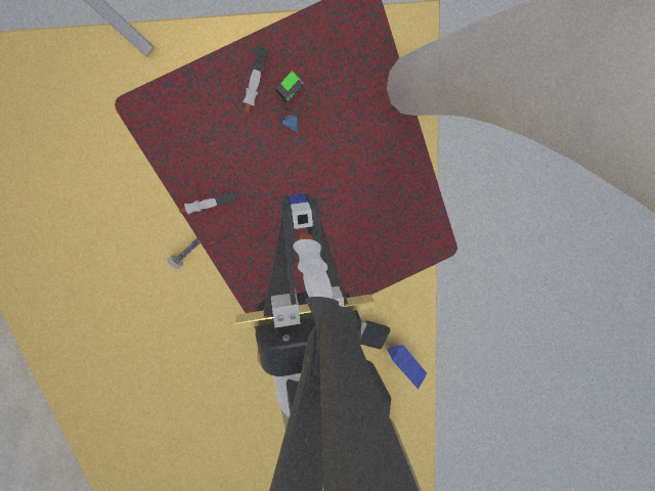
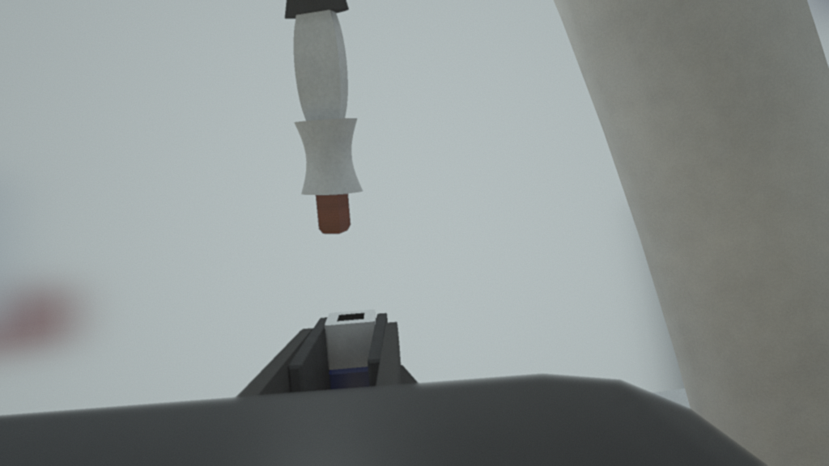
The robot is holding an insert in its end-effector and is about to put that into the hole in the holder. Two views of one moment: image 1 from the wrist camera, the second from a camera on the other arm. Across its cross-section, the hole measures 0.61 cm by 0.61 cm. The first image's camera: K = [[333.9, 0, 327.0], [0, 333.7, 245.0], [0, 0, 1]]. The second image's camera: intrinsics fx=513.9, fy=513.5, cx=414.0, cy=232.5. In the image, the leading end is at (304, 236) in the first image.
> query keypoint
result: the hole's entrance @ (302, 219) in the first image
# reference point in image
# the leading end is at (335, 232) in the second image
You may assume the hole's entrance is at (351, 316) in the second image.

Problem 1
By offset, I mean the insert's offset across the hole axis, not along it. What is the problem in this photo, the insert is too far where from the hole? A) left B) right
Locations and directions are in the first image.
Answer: A
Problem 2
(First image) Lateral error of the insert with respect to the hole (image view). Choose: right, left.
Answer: Left
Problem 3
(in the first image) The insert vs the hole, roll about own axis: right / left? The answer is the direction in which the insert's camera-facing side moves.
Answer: Right
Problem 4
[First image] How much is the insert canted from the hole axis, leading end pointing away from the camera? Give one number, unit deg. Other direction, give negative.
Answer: -5
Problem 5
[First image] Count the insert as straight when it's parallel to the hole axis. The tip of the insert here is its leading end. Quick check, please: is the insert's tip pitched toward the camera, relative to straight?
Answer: Yes
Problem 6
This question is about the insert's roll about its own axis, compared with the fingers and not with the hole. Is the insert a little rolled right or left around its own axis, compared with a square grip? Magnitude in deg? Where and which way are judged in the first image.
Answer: Hard to tell from this view: somewhere between 15° left and 14° right. A closer look or another angle would help.
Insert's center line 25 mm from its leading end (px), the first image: (313, 267)
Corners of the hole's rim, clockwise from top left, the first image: (296, 215), (307, 213), (308, 223), (298, 224)
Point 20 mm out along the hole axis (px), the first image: (308, 236)
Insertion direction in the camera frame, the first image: [-0.21, -0.52, 0.83]
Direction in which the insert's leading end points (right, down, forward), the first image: [-0.21, -0.59, 0.78]
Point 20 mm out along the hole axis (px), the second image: (344, 229)
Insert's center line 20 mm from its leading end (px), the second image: (327, 141)
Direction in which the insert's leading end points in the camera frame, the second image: [0.06, 0.98, 0.18]
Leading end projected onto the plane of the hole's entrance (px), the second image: (342, 317)
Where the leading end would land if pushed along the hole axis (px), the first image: (299, 219)
